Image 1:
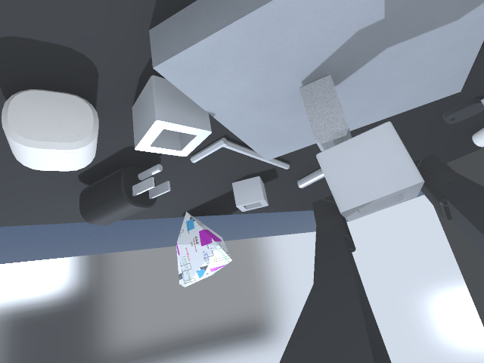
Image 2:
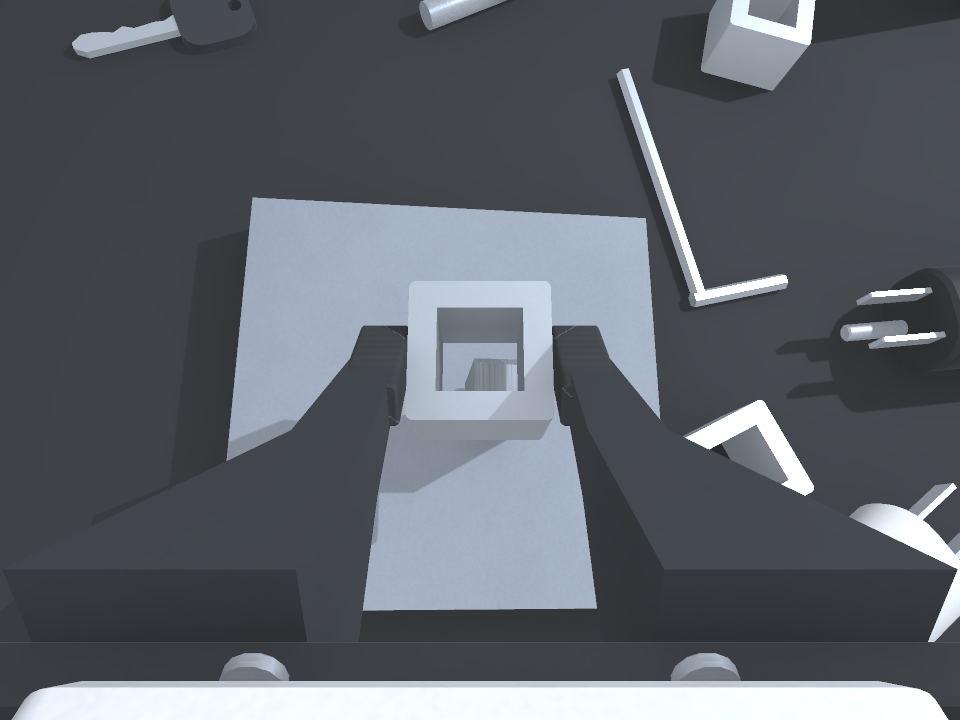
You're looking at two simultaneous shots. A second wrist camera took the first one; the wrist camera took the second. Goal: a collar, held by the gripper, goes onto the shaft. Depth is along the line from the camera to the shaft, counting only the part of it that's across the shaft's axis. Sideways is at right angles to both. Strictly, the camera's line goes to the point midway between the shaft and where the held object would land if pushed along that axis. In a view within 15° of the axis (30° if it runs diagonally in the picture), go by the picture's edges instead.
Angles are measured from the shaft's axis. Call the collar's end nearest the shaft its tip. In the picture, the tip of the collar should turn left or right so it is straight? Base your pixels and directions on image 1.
right
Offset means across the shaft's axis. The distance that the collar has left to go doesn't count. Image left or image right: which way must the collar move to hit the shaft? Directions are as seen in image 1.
Image left
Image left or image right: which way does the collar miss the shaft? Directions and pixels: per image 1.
Image right
